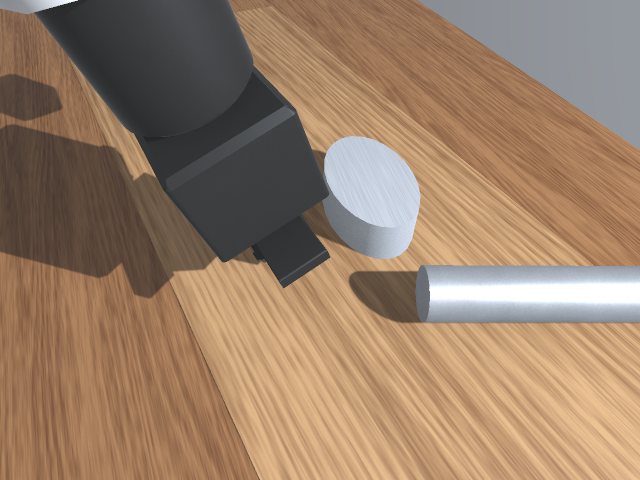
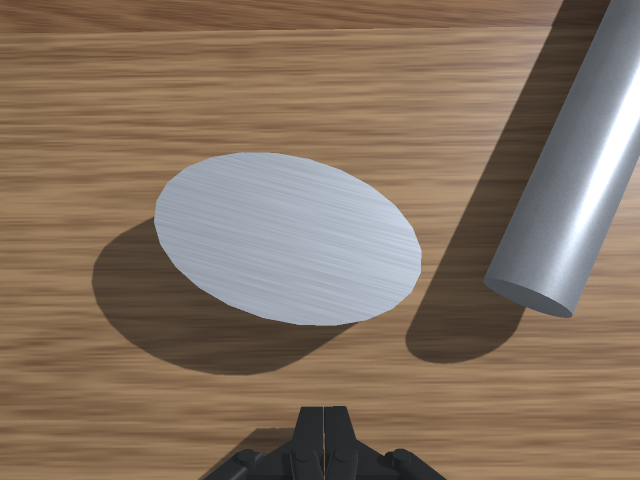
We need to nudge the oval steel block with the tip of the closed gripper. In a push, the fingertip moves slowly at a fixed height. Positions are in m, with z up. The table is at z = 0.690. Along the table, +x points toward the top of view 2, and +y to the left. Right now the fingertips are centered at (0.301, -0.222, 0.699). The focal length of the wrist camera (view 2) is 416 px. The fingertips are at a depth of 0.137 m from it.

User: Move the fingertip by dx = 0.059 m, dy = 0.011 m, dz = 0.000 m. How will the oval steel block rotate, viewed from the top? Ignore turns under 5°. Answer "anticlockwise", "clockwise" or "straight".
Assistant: straight

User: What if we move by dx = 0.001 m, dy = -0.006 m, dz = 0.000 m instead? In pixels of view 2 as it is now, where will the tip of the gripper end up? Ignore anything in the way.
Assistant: (343, 435)

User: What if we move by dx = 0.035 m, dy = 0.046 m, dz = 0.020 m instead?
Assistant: (168, 333)

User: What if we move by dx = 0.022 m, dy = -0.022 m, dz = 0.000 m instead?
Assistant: (389, 367)

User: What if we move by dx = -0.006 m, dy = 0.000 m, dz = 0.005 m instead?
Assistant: (324, 463)
